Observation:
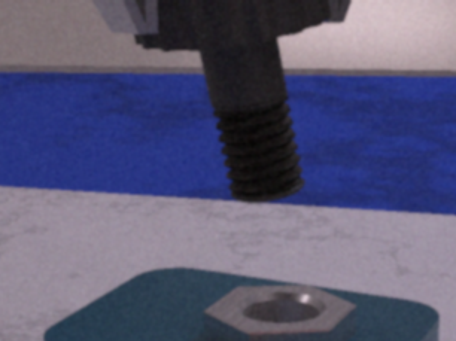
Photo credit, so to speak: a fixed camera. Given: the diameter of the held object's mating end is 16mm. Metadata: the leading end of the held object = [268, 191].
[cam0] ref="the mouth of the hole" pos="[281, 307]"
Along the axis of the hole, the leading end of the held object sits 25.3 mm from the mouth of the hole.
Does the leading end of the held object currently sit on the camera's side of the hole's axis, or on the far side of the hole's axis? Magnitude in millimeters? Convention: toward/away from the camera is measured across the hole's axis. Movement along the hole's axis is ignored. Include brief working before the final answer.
Tip at [268, 191], hole at [281, 307]
Gap along the axis ≈ 25.3 mm
Pushed straight in, it lands at [270, 305]
Its miss has a component of 1.7 px away from the camera
Scale that way ≈ 1.6 px/mm
Offset = 1.7 / 1.6 = 1.1 mm
Final answer: Far side, 1.1 mm
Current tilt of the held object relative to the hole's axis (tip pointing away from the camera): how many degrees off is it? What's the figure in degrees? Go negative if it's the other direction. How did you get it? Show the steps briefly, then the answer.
If it were straight, the held object would be seen about 75° from end-on
It's seen about 73° from end-on
Its top leans 75 - 73 = 2° towards the camera, so its tip points away from the camera
Final answer: 2
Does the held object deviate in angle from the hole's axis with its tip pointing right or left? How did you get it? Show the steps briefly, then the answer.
Tip at [268, 191]
30 mm back along its center line: [238, 44]
If it were straight, that would be at [265, 41]
The difference has a component of 26.9 px left
At about 5.17 px/mm, that's 26.9 / 5.17 = 5.2 mm
Its top leans asin(5.2 / 30) = 10° that way, so its tip points right
Final answer: Right
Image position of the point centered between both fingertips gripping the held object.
[233, 27]
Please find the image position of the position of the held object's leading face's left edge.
[233, 196]
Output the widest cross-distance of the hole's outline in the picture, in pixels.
77 px
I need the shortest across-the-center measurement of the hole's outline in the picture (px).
27 px
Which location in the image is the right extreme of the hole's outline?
[319, 307]
